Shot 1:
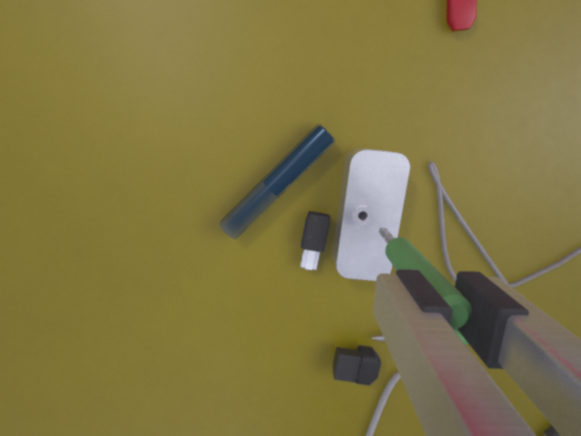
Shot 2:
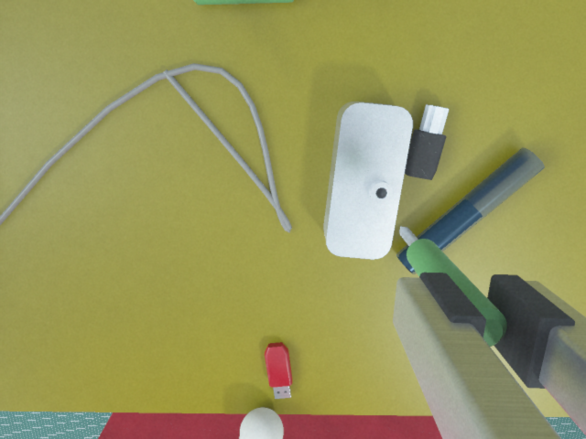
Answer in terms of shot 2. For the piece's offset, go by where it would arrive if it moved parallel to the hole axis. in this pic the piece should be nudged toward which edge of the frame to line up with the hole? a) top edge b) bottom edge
a
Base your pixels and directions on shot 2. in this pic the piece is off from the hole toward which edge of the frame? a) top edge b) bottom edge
b
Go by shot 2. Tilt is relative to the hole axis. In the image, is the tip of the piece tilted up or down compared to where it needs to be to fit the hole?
down
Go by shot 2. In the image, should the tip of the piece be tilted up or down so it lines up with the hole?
up
